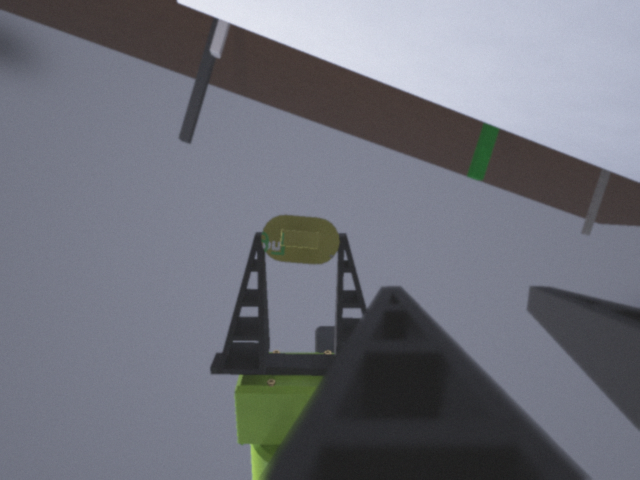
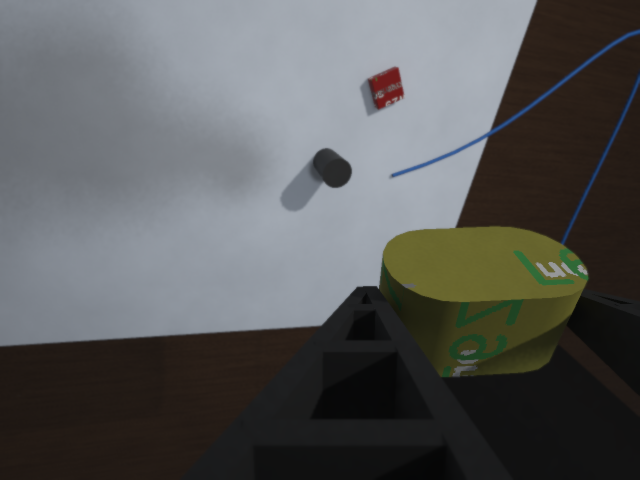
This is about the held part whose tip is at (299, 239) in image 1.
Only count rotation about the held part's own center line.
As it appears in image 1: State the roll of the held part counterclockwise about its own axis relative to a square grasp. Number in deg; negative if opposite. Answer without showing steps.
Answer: -4
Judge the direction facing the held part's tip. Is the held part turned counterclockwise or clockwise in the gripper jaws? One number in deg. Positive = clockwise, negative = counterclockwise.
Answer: 4
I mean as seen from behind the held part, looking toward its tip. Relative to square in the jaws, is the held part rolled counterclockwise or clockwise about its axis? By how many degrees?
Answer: Counterclockwise, 4 deg
